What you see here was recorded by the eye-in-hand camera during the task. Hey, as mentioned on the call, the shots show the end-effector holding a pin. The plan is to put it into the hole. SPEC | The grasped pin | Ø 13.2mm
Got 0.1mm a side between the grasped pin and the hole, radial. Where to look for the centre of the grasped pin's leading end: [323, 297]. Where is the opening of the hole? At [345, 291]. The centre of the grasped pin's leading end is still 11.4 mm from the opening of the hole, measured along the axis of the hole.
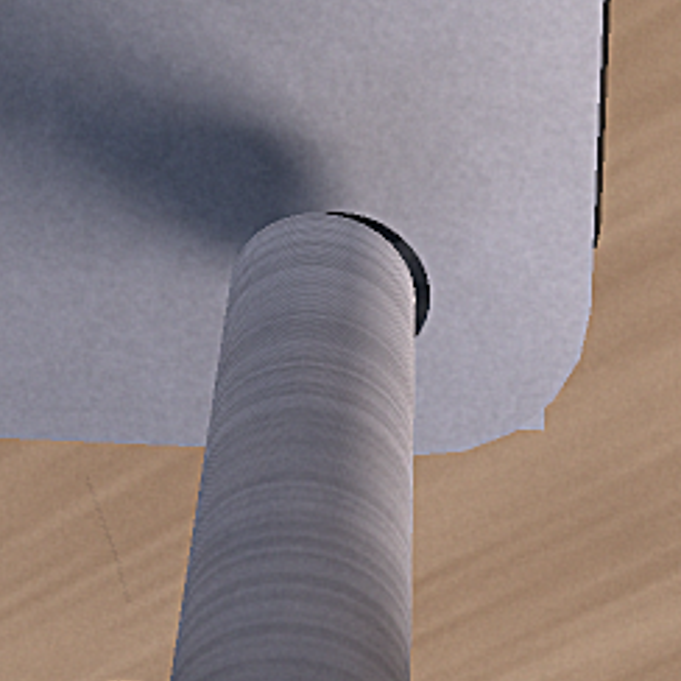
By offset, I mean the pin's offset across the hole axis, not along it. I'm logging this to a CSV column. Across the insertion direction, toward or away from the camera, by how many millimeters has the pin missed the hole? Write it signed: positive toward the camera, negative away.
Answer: 5.7

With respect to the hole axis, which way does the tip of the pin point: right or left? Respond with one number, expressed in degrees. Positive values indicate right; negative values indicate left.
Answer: -4.3

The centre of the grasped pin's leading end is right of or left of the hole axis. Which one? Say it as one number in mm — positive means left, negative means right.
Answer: 1.5

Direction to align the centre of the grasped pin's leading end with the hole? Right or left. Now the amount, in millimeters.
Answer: Right, 1.5 mm
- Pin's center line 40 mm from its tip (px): [294, 658]
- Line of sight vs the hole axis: 30.3 deg
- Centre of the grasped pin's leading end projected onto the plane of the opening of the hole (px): [340, 222]
